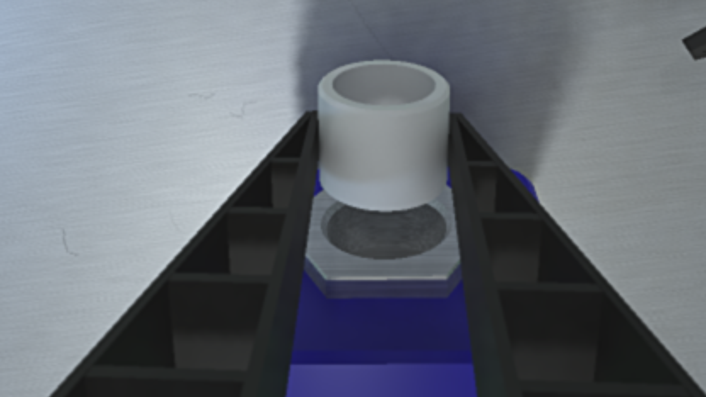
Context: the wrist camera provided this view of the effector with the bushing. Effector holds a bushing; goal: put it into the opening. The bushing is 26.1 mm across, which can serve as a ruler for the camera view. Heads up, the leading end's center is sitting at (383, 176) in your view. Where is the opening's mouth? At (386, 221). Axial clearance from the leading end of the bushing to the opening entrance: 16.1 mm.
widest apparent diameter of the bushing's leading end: 127 px
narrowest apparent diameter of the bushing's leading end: 64 px
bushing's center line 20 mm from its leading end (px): (383, 86)
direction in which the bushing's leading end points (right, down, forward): [0.01, 0.95, 0.32]
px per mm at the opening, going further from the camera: 2.4
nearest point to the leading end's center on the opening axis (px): (383, 155)
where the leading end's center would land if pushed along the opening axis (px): (385, 244)
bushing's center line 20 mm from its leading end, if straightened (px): (379, 85)
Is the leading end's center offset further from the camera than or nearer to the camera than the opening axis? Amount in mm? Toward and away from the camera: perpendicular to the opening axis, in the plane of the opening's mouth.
nearer, 9.0 mm
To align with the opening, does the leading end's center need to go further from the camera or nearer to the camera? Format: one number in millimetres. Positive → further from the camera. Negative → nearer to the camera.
9.0
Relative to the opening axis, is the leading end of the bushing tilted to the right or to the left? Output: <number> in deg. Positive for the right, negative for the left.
-2
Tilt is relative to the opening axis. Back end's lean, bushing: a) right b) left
a
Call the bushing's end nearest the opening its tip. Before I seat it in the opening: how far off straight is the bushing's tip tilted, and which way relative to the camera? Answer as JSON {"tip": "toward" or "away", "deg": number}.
{"tip": "away", "deg": 2}
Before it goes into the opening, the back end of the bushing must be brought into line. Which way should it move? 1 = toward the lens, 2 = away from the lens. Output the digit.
2
